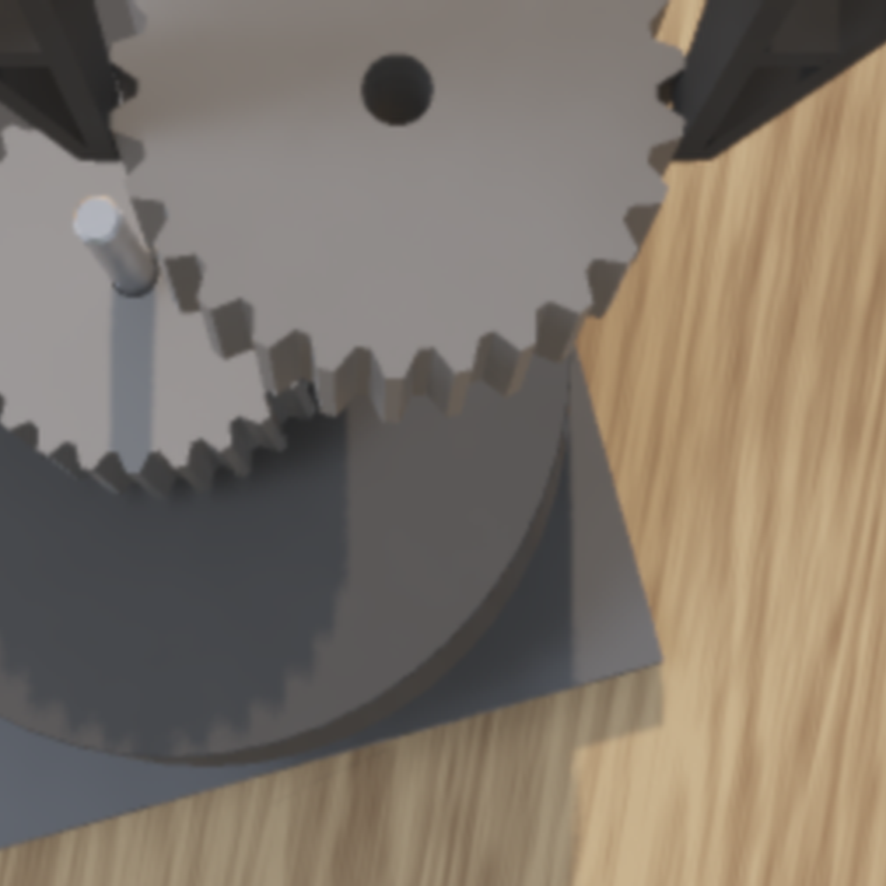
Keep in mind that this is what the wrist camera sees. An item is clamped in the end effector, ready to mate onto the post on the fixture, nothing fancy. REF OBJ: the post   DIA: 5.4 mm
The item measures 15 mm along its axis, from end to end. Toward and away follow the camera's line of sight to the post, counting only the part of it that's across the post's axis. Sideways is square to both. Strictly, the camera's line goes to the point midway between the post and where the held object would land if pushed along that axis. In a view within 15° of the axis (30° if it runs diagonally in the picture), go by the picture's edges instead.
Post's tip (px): (95, 218)
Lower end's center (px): (393, 161)
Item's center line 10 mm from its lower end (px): (396, 114)
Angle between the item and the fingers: 0.0 degrees
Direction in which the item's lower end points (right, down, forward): [0.00, 0.00, 1.00]
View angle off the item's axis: 22.2 degrees
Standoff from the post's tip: 26 mm
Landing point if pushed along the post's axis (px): (413, 259)

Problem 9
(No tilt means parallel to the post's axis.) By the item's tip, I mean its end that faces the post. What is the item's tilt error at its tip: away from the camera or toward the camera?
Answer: The tip is off by 2.7° away from the camera.

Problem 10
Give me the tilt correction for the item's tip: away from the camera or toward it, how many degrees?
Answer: Toward the camera, 2.7°

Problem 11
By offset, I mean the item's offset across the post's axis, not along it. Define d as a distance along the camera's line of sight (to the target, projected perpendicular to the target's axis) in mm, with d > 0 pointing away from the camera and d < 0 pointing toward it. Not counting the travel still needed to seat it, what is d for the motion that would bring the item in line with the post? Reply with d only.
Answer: 20

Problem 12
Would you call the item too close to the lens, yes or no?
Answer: Yes

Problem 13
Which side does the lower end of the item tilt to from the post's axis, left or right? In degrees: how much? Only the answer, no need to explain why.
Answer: Left, 5.4 degrees
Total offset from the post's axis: 35 mm
